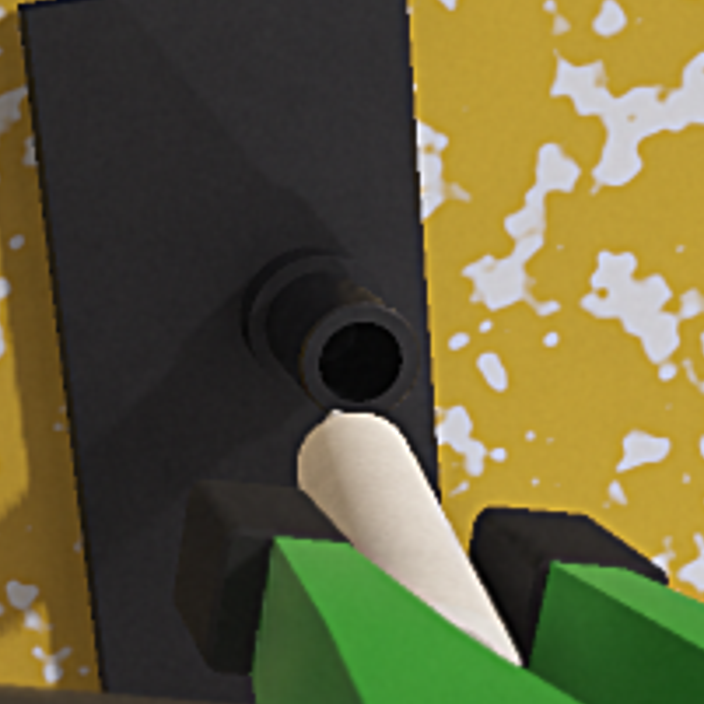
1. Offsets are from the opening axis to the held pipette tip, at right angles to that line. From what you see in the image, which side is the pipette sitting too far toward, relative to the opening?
The left
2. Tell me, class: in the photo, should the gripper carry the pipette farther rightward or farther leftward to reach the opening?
It should carry it farther rightward.
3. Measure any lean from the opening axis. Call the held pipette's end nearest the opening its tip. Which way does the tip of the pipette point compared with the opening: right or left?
Right
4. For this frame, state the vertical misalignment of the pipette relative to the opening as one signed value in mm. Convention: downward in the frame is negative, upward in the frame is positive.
-5.9 mm
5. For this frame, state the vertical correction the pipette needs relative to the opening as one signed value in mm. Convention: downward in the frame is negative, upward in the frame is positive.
+5.9 mm
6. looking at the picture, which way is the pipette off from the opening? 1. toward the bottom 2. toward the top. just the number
1
